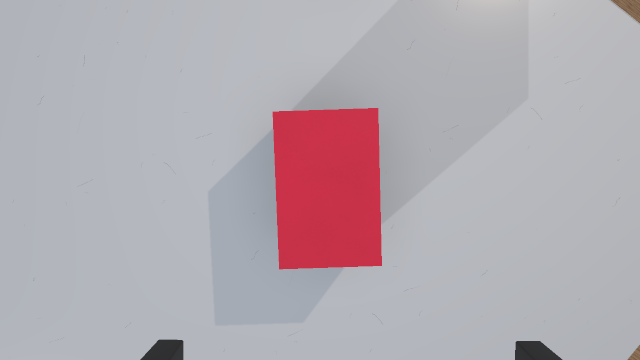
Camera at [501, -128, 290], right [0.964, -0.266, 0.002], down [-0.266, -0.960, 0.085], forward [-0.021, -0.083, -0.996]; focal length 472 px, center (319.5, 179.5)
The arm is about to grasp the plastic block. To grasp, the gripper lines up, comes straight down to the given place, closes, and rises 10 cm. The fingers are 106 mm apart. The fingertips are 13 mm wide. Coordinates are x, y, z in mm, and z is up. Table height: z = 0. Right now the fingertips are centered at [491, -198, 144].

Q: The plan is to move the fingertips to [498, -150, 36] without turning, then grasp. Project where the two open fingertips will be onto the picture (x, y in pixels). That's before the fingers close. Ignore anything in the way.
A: [226, 180] and [423, 180]

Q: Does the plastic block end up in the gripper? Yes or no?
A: Yes
